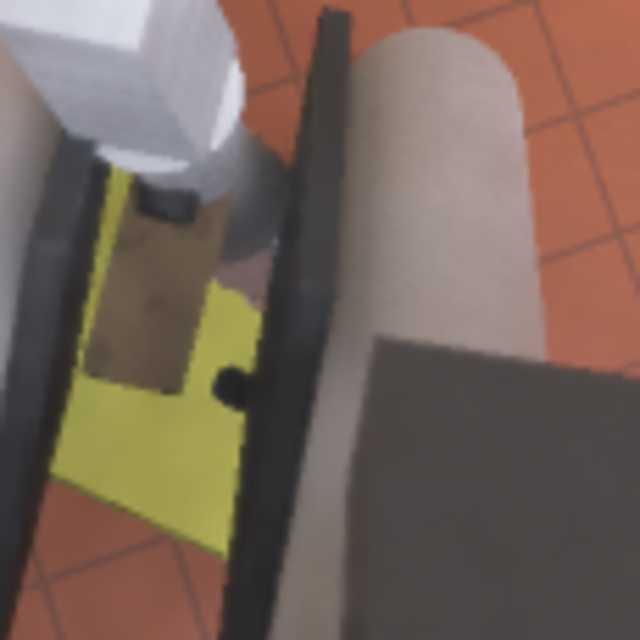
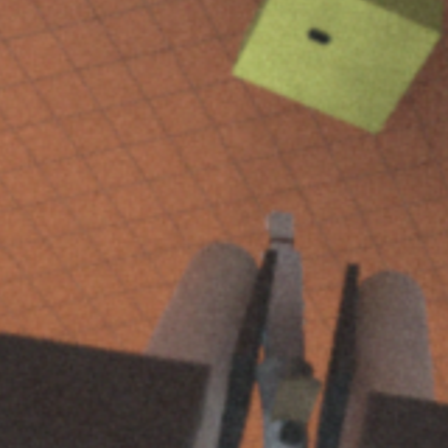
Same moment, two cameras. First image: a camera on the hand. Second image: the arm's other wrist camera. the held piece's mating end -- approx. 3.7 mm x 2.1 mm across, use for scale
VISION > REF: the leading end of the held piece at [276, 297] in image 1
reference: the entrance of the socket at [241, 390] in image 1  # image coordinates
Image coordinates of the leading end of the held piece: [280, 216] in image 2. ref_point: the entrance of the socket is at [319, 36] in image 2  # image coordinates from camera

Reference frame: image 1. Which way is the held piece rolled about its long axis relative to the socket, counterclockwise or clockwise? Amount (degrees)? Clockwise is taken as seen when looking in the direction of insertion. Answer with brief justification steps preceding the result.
Across its tip, its midline runs from [247, 291] to [306, 303]
Matched to the socket, that would run from [249, 285] to [304, 309]
So it's rolled about 12° counterclockwise
Final answer: 12 degrees counterclockwise
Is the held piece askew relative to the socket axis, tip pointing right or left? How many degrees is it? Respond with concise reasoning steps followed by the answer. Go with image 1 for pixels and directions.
Tip at [276, 297]
50 mm back along its center line: [150, 83]
If it were straight, that would be at [330, 171]
The difference has a component of 182.0 px left
At about 22.0 px/mm, that's 182.0 / 22.0 = 8.3 mm
Its tail end leans asin(8.3 / 50) = 10° that way, so its tip points right
Final answer: 10 degrees right
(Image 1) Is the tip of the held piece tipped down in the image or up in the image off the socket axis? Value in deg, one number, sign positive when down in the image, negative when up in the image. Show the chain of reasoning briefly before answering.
Tip at [276, 297]
50 mm back along its center line: [150, 83]
If it were straight, that would be at [330, 171]
The difference has a component of 87.2 px up in the image
At about 21.74 px/mm, that's 87.2 / 21.74 = 4.0 mm
Its tail end leans asin(4.0 / 50) = 5° that way, so its tip points down in the image
Final answer: 5
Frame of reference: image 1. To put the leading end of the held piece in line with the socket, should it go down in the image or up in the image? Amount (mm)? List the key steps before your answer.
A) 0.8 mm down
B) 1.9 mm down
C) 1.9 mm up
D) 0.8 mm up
Tip at [276, 297], socket at [241, 390]
Gap along the axis ≈ 43.2 mm
Pushed straight in, it lands at [248, 364]
Its miss has a component of 26.5 px up in the image
Scale that way ≈ 13.8 px/mm
Offset = 26.5 / 13.8 = 1.9 mm
Final answer: B
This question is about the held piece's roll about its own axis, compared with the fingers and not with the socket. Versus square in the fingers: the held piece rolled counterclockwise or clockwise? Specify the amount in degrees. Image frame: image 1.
4 degrees clockwise
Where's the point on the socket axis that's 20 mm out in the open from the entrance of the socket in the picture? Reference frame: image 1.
[253, 365]
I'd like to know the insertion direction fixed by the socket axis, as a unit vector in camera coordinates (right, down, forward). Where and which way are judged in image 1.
[-0.15, 0.29, 0.95]
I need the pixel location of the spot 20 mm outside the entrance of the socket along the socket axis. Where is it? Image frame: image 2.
[303, 109]
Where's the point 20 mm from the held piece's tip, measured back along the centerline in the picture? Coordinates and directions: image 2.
[283, 324]
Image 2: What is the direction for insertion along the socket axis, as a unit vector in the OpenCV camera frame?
[0.04, -0.66, 0.75]
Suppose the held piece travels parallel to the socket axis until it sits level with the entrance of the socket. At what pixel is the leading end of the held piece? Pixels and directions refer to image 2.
[316, 45]
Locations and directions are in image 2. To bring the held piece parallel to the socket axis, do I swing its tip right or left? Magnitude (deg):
10 degrees right
